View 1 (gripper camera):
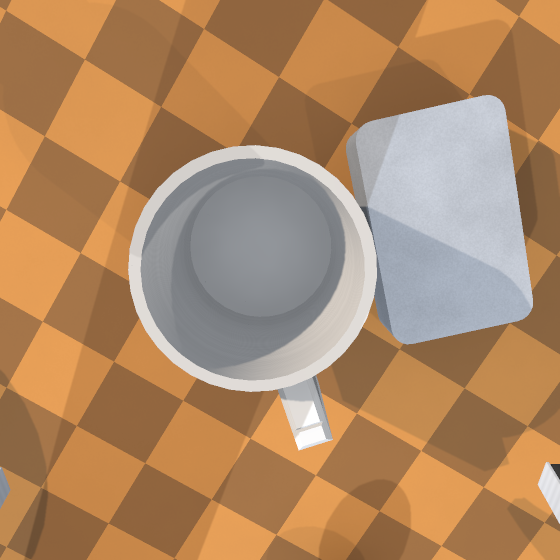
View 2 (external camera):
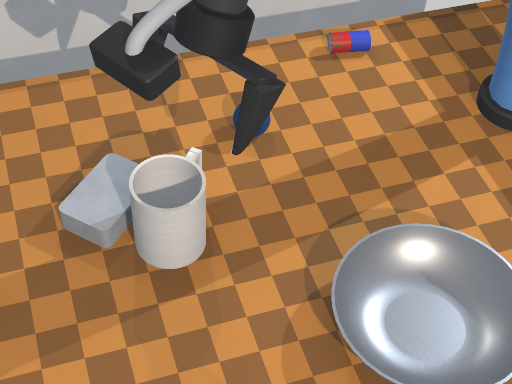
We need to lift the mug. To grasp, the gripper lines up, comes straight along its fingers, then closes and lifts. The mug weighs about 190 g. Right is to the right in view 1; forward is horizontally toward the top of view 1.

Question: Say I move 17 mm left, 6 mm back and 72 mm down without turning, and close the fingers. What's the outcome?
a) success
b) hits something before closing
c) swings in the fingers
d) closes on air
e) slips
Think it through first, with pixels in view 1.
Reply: Open fingertips: (70, 379) and (380, 377)
Their height above the table: 62 mm
Way in: clear.
The fingers overlap it by 16 mm from their tips.
Width at the pads: 12 mm
Once gripped, the pads press on it head-on.
Weight: about 190 g
Center of mass: (263, 270)
The pads can hold that.
Answer: a

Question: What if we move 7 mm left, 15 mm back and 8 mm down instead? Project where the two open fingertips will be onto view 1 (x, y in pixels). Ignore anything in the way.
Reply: (1, 520) and (488, 515)

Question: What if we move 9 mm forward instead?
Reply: (2, 437) and (544, 432)

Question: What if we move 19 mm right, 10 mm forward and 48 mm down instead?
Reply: (156, 358) and (522, 355)

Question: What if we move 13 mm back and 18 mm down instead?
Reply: (50, 488) and (497, 484)

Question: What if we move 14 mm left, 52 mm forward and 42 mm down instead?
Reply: (22, 213) and (423, 212)
